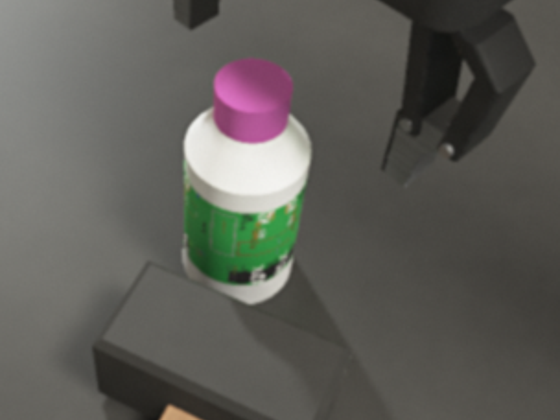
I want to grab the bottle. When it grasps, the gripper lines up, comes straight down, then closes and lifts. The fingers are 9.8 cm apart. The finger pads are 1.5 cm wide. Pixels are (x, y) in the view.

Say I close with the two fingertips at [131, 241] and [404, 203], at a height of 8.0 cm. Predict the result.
The fingers miss it, and close on air.
